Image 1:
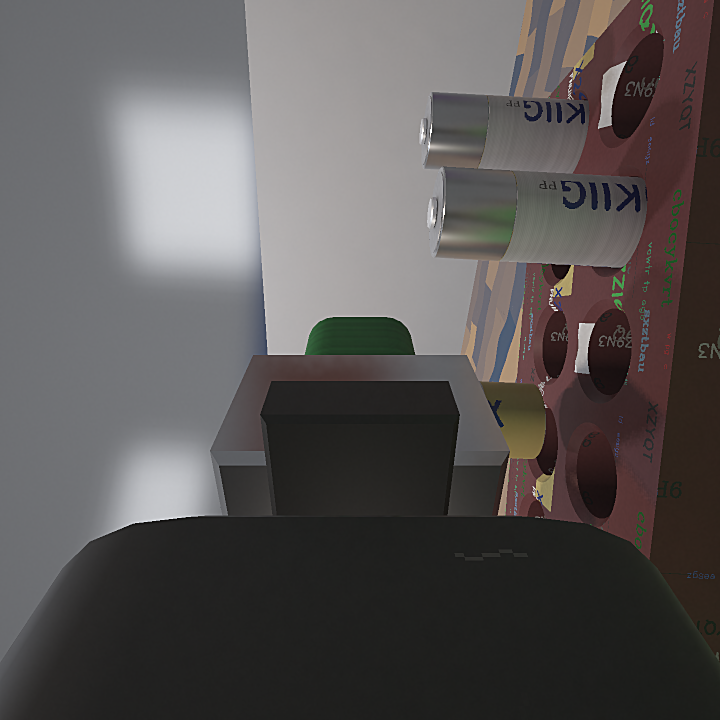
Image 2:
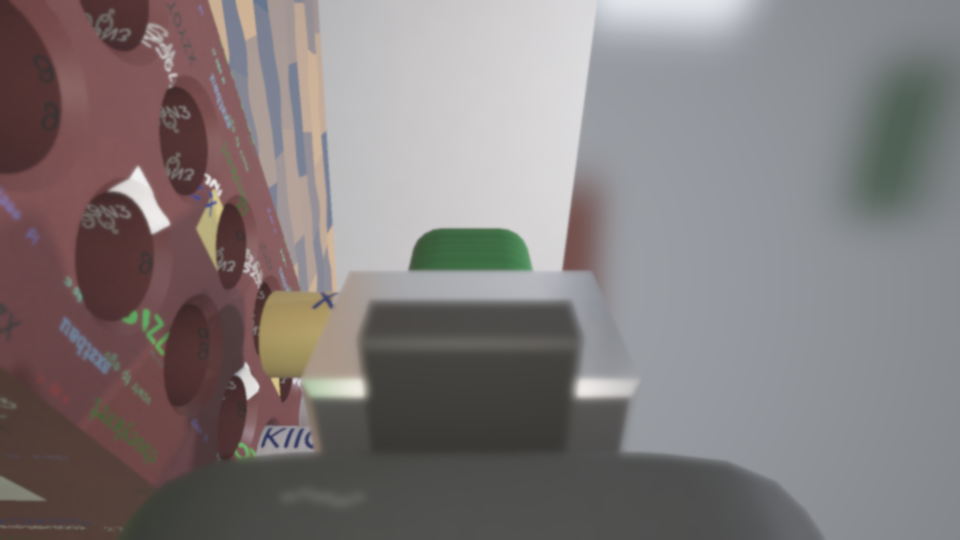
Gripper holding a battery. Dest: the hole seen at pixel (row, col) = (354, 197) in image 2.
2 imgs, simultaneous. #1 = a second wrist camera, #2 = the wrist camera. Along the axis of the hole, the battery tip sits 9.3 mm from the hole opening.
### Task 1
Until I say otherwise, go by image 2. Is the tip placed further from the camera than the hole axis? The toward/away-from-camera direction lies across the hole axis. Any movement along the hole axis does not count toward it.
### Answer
Yes
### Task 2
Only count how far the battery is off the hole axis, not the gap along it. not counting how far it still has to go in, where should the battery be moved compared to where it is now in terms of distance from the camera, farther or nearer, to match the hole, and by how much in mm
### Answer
nearer, 13.3 mm
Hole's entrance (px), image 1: (588, 473)
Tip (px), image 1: (532, 420)
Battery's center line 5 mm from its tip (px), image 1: (511, 420)
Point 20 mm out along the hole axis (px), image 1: (498, 468)
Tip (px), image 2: (273, 333)
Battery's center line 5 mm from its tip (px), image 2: (297, 334)
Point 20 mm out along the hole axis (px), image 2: (306, 357)
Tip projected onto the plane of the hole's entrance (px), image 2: (228, 332)
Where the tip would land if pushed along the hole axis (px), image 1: (570, 422)
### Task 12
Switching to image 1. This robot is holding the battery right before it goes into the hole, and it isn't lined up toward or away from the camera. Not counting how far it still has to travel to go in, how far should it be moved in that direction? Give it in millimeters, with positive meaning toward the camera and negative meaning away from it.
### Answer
+8.2 mm
